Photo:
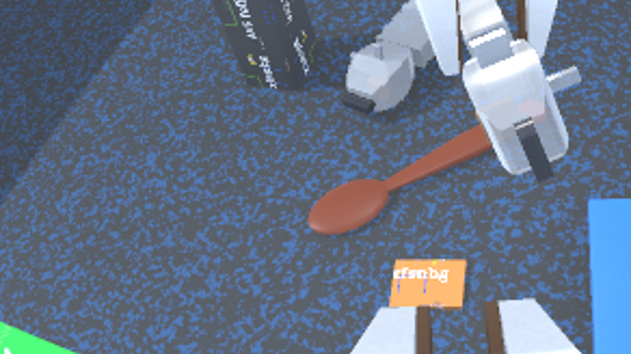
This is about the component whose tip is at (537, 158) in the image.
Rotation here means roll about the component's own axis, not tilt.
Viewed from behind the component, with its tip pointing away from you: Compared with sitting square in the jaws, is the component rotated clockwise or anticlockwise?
Clockwise

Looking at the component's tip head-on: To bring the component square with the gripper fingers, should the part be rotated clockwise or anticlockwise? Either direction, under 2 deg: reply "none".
Clockwise
